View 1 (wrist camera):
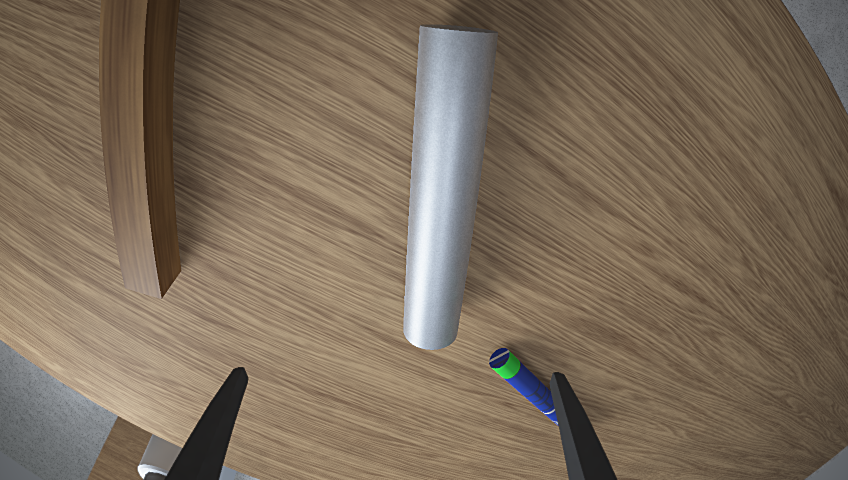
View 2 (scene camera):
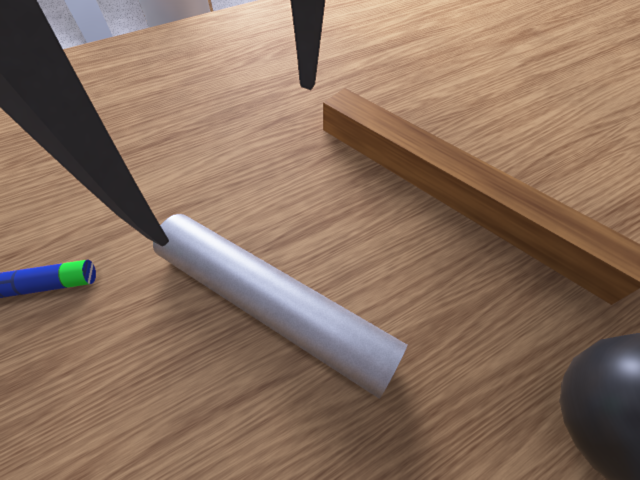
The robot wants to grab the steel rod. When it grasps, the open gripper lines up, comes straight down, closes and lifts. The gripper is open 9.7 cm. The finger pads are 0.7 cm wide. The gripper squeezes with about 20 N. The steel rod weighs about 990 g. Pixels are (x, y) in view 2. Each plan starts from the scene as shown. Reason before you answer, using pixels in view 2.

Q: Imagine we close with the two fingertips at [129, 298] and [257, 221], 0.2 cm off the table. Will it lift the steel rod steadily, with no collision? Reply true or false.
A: Way in: clear.
The fingers overlap it by 2.9 cm from their tips.
Width at the pads: 3.5 cm
Once gripped, the pads press on it about 20° from head-on.
Weight: about 990 g
Center of mass: [270, 295], 6.4 cm horizontally from the middle of where it's gripped
That's more twist than the pads can resist.
Answer: false

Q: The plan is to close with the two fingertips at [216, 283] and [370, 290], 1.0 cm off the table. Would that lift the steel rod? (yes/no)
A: Way in: a finger hits the steel rod at [209, 264].
Answer: no

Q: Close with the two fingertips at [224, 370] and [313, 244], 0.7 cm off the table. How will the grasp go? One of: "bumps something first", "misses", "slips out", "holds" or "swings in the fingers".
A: Way in: clear.
The fingers overlap it by 2.4 cm from their tips.
Width at the pads: 3.1 cm
Once gripped, the pads press on it head-on.
Weight: about 990 g
Center of mass: [270, 295], 0.1 cm horizontally from the middle of where it's gripped
The pads can hold that.
Answer: holds

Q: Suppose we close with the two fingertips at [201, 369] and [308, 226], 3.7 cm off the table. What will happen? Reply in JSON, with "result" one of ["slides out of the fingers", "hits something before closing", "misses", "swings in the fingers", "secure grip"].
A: Way in: clear.
Between the pads: nothing. They close 0.5 cm short of it.
Answer: {"result": "misses"}

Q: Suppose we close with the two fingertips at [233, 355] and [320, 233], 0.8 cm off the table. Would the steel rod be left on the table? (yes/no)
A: Way in: clear.
The fingers overlap it by 2.3 cm from their tips.
Width at the pads: 3.1 cm
Once gripped, the pads press on it head-on.
Weight: about 990 g
Center of mass: [270, 295], 0.1 cm horizontally from the middle of where it's gripped
The pads can hold that.
Answer: no

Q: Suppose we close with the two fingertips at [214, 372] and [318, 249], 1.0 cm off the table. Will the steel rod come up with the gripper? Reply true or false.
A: Way in: clear.
The fingers overlap it by 2.1 cm from their tips.
Width at the pads: 3.1 cm
Once gripped, the pads press on it head-on.
Weight: about 990 g
Center of mass: [270, 295], 0.3 cm horizontally from the middle of where it's gripped
The pads can hold that.
Answer: true
